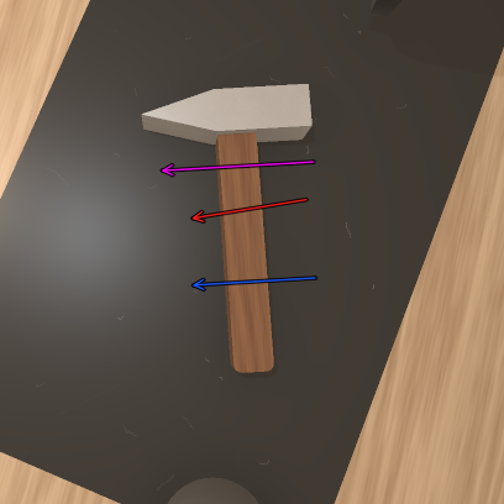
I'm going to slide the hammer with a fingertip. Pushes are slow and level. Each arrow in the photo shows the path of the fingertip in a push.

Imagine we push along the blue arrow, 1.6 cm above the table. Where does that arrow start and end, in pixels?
From (315, 277) to (193, 285)

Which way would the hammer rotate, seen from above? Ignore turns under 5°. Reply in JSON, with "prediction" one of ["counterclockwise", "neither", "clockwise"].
{"prediction": "clockwise"}
